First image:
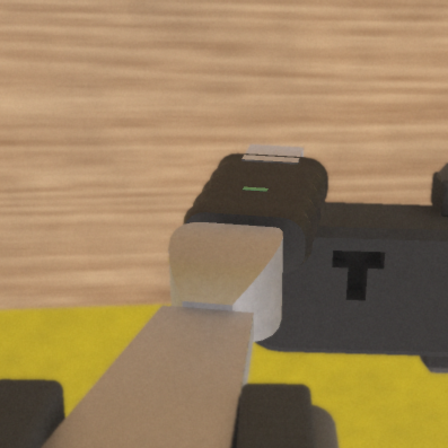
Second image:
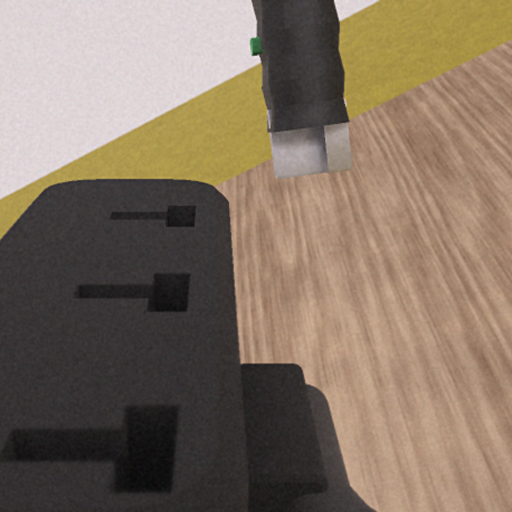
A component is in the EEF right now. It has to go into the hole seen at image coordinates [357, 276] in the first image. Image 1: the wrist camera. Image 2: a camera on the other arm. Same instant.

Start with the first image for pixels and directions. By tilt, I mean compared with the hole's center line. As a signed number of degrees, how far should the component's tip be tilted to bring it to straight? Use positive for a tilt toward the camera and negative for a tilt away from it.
-5°
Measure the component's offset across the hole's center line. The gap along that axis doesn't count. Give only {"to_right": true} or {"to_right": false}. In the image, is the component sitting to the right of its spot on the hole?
{"to_right": false}
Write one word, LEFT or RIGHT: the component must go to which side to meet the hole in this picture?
RIGHT
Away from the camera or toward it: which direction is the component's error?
Toward the camera.
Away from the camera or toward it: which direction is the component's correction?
Away from the camera.
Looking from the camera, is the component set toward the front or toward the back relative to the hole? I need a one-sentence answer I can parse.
It is set toward the front.
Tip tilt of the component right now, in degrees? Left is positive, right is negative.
-10°
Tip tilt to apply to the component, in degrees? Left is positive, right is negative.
+10°
